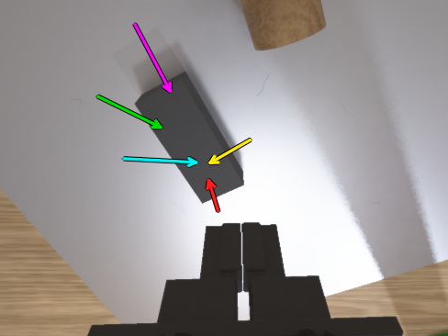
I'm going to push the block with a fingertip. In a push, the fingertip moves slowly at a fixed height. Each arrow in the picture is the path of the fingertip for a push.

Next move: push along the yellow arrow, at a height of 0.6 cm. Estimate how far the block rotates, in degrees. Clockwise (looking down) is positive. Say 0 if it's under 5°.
37
